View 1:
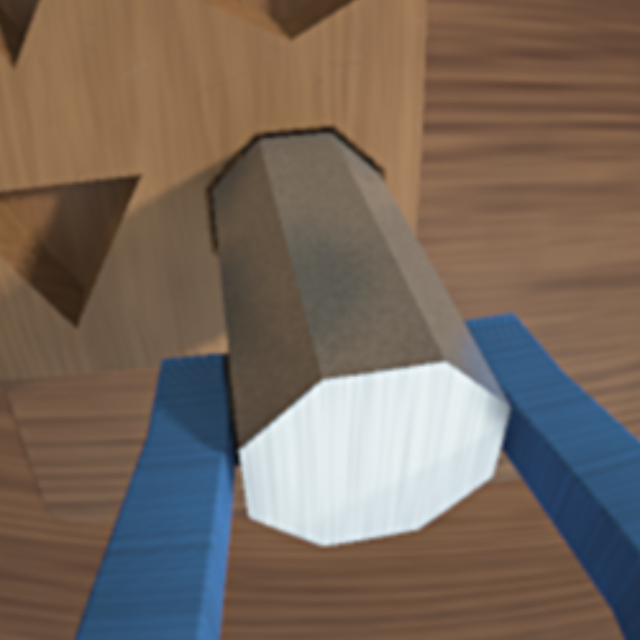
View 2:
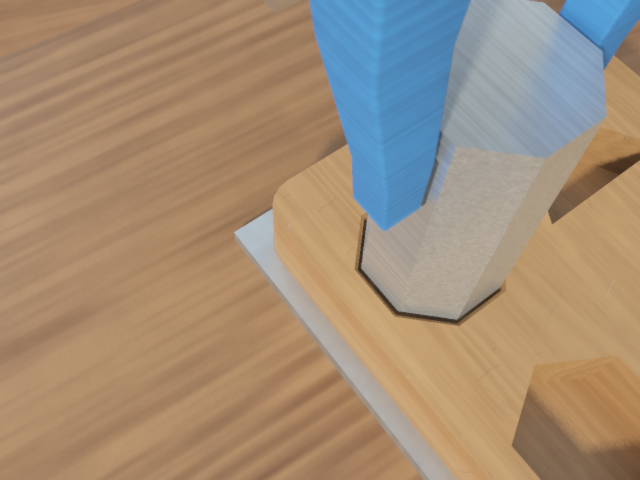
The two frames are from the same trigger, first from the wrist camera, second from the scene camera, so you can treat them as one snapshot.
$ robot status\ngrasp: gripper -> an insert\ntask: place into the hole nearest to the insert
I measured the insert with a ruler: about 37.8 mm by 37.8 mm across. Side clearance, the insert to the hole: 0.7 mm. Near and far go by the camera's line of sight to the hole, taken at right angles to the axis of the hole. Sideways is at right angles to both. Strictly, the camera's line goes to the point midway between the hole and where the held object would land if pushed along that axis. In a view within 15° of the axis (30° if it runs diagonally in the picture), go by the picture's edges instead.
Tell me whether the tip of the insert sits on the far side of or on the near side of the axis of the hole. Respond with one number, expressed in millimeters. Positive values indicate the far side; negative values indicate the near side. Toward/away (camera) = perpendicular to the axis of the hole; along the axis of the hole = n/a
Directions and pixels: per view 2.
-0.1

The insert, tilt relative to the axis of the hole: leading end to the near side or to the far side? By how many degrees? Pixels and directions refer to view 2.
0°

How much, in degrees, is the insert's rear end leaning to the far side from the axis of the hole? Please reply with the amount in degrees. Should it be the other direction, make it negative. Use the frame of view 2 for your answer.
0
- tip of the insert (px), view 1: [298, 211]
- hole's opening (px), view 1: [297, 211]
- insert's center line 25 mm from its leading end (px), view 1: [317, 273]
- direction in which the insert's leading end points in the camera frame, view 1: [-0.13, -0.51, 0.85]
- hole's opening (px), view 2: [431, 252]
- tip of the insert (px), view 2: [432, 252]
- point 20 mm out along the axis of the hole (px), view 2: [446, 216]
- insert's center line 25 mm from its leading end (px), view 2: [450, 205]
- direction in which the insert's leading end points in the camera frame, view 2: [-0.04, 0.47, 0.88]
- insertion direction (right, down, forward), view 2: [-0.04, 0.47, 0.88]
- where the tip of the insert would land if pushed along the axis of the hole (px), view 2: [432, 252]
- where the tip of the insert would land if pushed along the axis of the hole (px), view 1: [297, 211]

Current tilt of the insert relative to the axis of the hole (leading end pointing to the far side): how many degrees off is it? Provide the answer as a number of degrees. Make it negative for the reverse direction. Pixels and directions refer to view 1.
0
